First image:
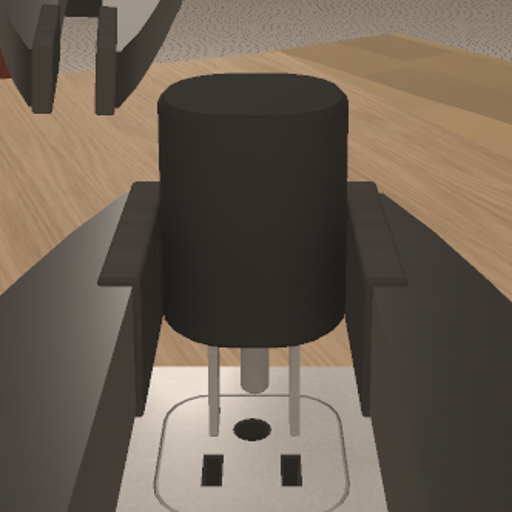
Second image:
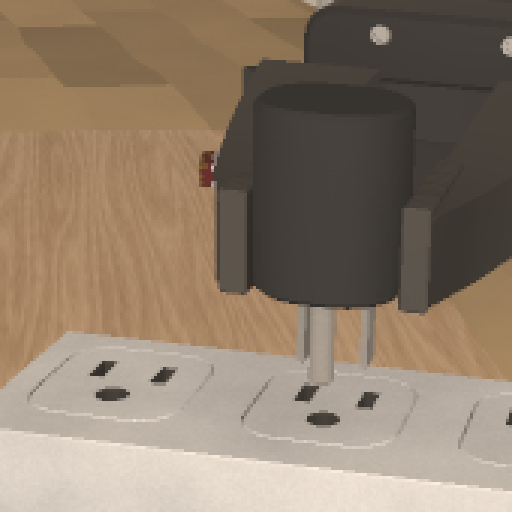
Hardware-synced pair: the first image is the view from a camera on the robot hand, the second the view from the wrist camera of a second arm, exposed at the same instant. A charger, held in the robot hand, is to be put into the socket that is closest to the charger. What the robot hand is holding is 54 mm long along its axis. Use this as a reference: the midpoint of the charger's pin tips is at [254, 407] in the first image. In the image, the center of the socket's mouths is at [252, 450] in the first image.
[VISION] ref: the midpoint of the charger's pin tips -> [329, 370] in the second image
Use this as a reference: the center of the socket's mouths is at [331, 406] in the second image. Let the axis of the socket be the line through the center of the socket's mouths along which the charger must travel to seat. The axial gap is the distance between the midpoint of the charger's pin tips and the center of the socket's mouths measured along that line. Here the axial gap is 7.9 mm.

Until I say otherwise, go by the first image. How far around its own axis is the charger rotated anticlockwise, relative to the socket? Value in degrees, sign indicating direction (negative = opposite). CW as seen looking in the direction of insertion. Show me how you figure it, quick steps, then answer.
Across its tip, its midline runs from [211, 407] to [297, 407]
Matched to the socket, that would run from [211, 407] to [297, 407]
So it's rolled about 0°
Answer: 0
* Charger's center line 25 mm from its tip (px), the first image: [253, 267]
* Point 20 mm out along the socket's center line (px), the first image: [251, 341]
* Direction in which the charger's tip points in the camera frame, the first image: [0.00, 0.98, 0.22]
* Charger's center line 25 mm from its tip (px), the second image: [332, 249]
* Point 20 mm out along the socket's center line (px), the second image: [333, 312]
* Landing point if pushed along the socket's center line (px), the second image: [328, 406]
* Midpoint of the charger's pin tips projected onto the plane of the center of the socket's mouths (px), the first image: [254, 449]
